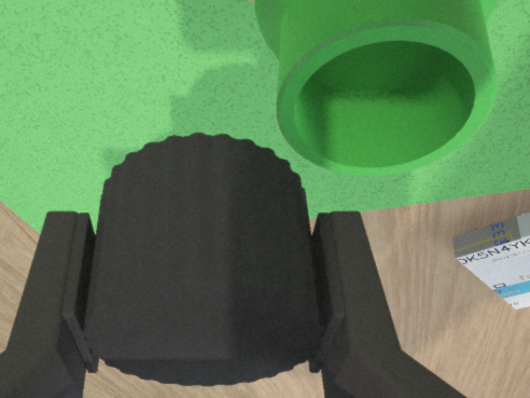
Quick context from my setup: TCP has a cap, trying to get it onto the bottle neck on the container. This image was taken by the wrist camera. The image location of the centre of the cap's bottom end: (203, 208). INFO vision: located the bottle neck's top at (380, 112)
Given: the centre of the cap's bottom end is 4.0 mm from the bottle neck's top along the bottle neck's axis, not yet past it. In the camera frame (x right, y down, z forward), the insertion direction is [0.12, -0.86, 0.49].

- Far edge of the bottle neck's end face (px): (363, 176)
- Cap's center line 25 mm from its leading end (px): (203, 321)
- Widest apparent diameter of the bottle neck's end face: 214 px
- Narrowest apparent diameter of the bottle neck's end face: 146 px
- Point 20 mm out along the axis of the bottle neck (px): (386, 217)
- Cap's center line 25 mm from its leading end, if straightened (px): (186, 325)
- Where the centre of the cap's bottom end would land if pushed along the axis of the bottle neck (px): (205, 192)
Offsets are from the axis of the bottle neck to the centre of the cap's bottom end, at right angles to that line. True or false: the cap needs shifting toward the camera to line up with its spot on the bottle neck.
True
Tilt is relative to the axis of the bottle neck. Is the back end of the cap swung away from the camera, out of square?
No
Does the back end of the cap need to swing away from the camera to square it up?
Yes
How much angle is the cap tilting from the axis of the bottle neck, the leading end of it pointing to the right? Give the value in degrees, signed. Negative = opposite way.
-7
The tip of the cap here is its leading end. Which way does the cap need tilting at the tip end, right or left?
Right
